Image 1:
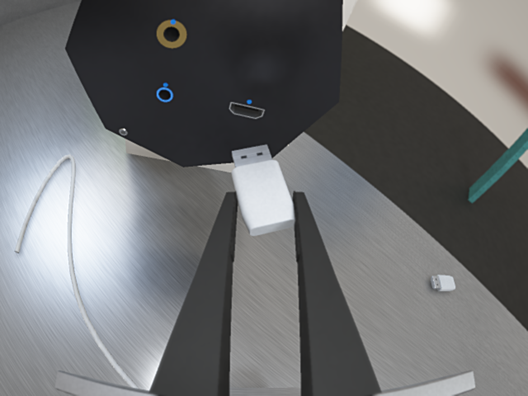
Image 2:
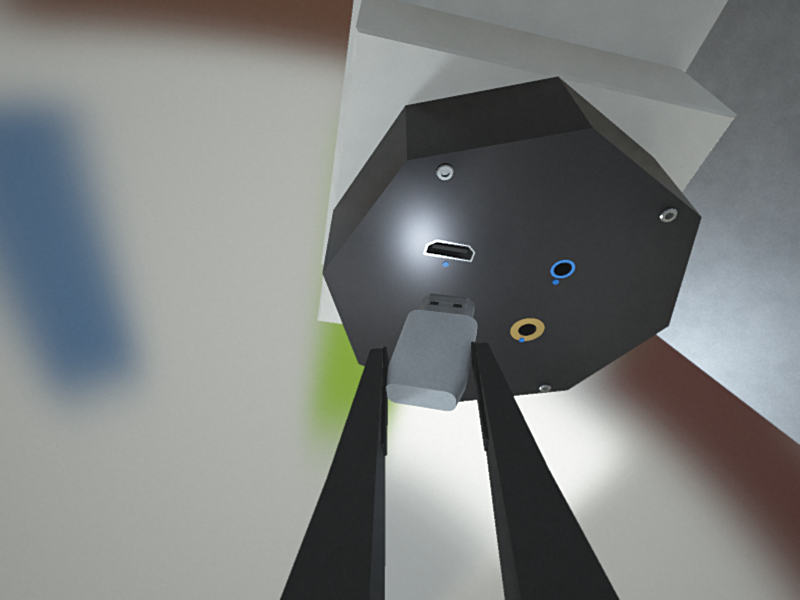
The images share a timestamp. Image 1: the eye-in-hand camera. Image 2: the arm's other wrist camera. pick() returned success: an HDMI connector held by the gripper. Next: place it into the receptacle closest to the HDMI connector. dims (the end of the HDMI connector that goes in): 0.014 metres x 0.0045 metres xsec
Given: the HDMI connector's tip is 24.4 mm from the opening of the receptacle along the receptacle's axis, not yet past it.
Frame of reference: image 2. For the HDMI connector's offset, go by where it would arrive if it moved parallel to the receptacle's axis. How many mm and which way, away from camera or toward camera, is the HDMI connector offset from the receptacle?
2.2 mm toward the camera.

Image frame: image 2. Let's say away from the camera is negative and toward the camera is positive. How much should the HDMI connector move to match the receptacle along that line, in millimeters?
-2.2 mm

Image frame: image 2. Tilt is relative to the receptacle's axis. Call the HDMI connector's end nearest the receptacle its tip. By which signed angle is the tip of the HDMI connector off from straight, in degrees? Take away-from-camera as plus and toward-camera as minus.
+7°

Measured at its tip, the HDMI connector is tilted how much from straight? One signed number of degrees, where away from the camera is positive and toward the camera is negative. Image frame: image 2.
+7°

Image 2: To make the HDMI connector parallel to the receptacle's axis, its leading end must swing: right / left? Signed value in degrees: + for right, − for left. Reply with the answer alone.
-14

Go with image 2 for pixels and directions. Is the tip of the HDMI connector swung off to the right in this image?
Yes.

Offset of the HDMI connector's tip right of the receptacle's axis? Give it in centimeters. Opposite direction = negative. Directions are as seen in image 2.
-0.22

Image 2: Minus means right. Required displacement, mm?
-2.2 mm

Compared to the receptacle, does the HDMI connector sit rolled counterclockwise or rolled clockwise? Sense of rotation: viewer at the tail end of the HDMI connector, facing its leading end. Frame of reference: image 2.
Counterclockwise

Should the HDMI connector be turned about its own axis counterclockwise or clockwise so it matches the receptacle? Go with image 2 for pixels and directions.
Clockwise
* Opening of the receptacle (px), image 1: (246,111)
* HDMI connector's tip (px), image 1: (249,151)
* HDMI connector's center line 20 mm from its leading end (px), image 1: (262,192)
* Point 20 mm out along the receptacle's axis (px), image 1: (243,139)
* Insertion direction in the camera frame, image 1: [0.00, -0.78, 0.62]
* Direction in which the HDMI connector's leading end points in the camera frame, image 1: [-0.25, -0.82, 0.52]
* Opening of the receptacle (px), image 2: (450,250)
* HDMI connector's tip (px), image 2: (448,301)
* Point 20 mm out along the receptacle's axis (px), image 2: (456,294)
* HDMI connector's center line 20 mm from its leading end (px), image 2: (433,352)
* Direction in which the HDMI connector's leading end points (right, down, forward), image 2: [0.26, -0.61, 0.75]
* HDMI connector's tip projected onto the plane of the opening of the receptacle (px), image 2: (442,245)
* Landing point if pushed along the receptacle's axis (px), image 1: (251,114)

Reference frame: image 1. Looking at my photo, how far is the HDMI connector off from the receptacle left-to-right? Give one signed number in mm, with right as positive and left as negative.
+2.5 mm
